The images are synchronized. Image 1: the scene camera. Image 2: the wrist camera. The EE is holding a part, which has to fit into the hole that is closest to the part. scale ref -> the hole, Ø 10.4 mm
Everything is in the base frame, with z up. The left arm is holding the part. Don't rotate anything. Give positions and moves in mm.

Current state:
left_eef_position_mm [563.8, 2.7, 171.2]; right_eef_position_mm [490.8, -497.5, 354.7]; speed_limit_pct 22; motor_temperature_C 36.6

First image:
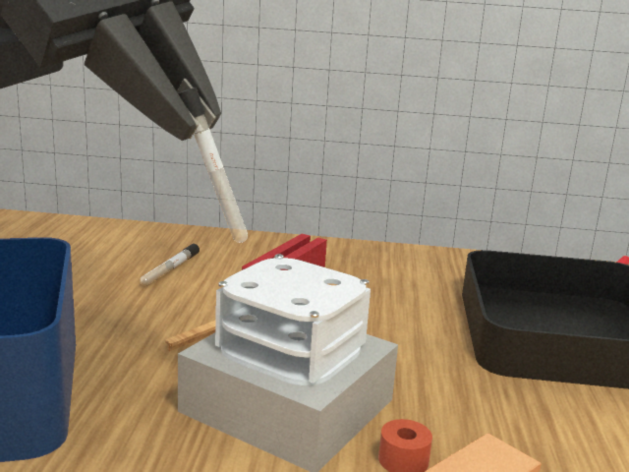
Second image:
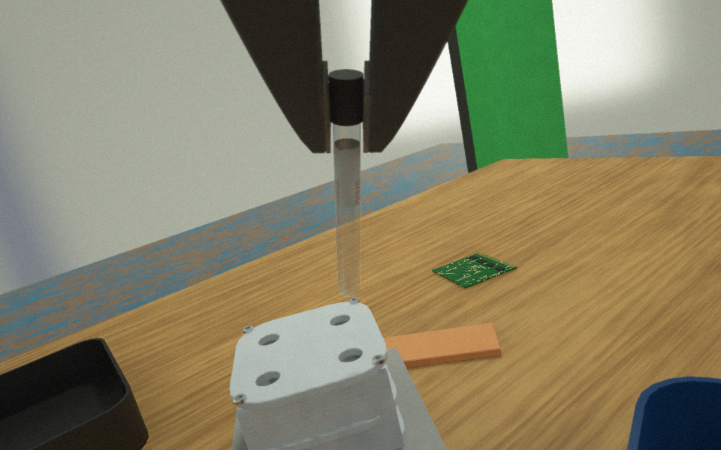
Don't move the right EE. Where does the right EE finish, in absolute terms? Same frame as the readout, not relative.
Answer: [490.8, -497.5, 354.7]
